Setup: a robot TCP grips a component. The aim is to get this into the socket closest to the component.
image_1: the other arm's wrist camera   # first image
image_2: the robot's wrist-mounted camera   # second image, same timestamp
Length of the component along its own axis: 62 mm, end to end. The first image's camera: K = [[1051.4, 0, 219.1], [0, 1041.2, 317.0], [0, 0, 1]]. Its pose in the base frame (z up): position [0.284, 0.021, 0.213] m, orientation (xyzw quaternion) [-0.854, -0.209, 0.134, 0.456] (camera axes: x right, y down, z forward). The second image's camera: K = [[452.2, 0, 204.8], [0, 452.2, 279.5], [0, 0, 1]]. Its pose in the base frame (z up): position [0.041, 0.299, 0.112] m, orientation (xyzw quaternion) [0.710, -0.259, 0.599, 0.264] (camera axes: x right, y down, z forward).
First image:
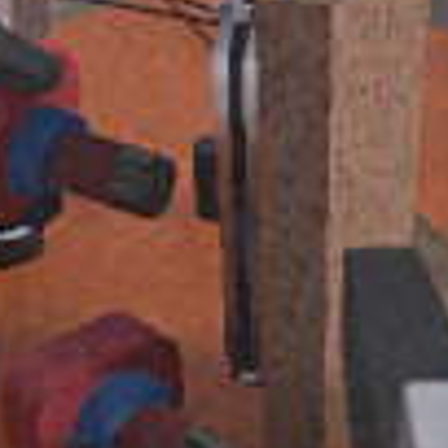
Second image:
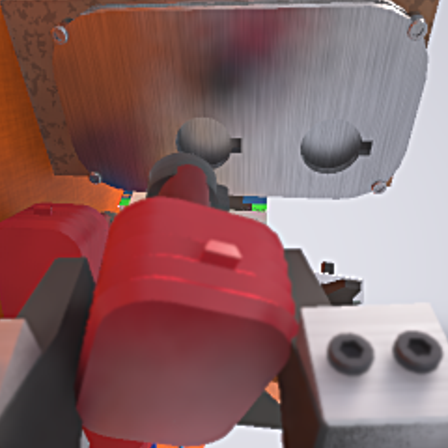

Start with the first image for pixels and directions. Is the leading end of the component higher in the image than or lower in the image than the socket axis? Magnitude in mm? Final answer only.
Higher, 2.3 mm

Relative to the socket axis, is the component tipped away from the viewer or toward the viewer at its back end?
Toward

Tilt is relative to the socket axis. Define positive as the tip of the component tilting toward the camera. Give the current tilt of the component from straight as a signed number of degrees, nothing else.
-6.7

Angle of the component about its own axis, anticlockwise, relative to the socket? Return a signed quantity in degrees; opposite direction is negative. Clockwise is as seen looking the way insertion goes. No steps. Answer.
-21.6

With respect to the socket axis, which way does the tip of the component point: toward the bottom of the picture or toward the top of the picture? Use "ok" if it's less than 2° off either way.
Down

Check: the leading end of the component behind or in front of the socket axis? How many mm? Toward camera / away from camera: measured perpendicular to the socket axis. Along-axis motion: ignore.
Behind, 4.9 mm

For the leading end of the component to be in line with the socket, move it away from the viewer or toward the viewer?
Toward
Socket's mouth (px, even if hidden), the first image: (256, 219)
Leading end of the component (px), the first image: (161, 190)
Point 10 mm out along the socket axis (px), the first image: (221, 211)
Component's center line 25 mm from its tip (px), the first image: (82, 162)
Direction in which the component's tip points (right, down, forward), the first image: [0.89, 0.34, -0.30]
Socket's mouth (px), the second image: (203, 144)
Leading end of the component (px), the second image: (182, 181)
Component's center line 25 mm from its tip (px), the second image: (180, 244)
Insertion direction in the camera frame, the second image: [0.15, -0.68, 0.71]
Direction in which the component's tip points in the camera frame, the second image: [-0.01, -0.72, 0.70]
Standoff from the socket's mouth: 31.3 mm
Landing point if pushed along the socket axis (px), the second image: (201, 128)
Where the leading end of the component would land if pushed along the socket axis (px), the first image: (265, 212)
